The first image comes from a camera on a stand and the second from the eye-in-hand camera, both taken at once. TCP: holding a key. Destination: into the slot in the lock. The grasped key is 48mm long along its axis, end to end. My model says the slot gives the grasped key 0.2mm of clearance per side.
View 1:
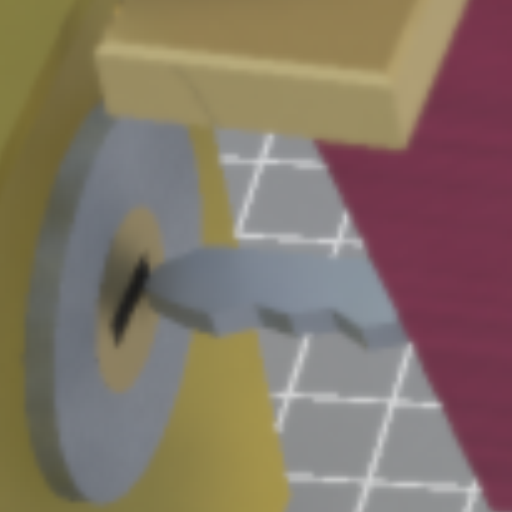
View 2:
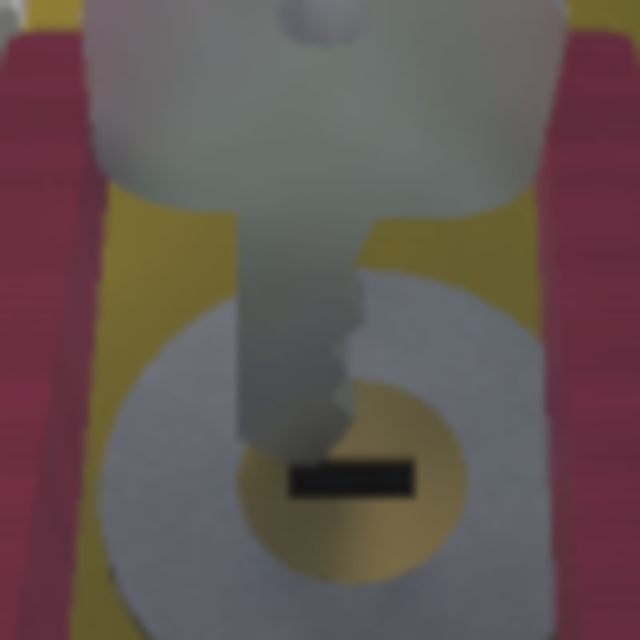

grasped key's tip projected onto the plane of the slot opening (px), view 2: (300, 446)
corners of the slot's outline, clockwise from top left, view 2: (288, 457), (416, 457), (417, 499), (287, 499)
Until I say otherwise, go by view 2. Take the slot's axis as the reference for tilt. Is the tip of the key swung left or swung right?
It's swung left.
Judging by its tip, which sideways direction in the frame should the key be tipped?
Right
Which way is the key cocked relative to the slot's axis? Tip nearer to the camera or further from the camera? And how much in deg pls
further, 6 deg
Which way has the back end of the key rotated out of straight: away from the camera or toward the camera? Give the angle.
Toward the camera, 6°
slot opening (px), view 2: (352, 478)
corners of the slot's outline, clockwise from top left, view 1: (143, 248), (149, 274), (115, 350), (109, 324)
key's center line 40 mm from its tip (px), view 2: (323, 43)
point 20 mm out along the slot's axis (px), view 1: (407, 333)
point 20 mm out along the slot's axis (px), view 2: (346, 274)
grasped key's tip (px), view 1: (152, 288)
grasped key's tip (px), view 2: (299, 443)
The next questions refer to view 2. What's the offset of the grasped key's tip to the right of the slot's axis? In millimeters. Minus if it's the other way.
-2.9
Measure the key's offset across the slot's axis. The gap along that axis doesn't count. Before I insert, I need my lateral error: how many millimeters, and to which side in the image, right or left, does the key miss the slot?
2.9 mm, left
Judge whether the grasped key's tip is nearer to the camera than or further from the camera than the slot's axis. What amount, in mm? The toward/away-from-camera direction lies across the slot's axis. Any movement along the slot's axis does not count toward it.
further, 2.2 mm
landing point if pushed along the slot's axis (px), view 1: (148, 287)
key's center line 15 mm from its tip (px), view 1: (350, 307)
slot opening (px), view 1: (129, 299)
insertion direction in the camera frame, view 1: [-0.98, -0.10, 0.16]
